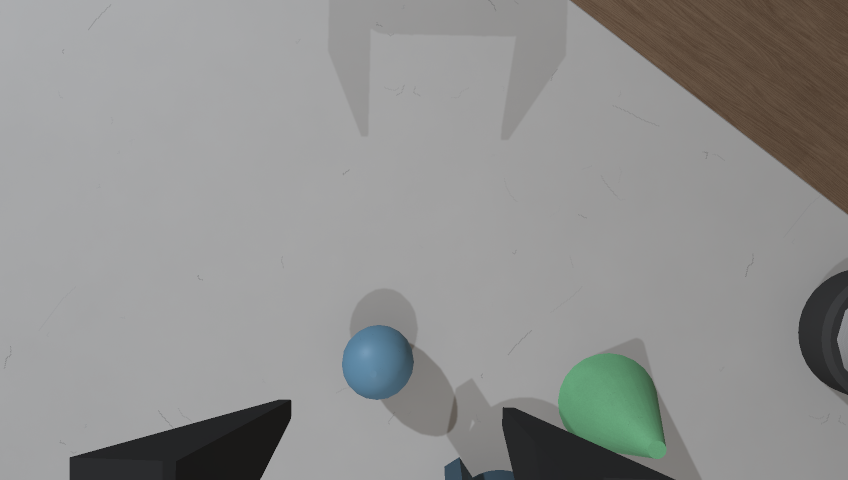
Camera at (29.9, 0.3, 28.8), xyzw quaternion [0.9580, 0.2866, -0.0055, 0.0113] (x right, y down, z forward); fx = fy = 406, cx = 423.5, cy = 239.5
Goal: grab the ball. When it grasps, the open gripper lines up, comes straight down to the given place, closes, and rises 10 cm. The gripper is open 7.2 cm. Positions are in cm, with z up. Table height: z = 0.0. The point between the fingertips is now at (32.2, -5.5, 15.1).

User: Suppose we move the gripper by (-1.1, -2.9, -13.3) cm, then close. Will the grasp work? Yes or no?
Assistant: Yes
